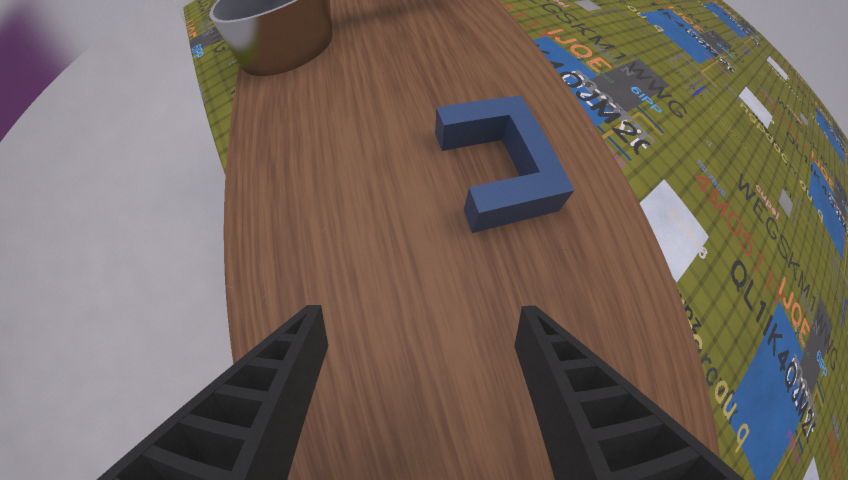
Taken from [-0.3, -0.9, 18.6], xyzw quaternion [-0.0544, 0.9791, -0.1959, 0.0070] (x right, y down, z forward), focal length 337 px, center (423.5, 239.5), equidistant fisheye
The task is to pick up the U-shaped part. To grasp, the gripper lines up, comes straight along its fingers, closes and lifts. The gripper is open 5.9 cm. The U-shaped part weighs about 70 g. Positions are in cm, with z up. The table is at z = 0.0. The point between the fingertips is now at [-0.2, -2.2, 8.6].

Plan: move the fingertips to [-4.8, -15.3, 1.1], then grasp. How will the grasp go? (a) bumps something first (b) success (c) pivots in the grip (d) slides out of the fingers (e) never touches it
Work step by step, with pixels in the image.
Open fingertips: [468, 148] and [552, 153]
Their height above the table: 1.1 cm
Way in: clear.
The fingers overlap it by 3.0 cm from their tips.
Width at the pads: 1.8 cm
Once gripped, the pads press on it head-on.
Weight: about 70 g
Center of mass: [508, 156]
The pads can hold that.
Answer: b
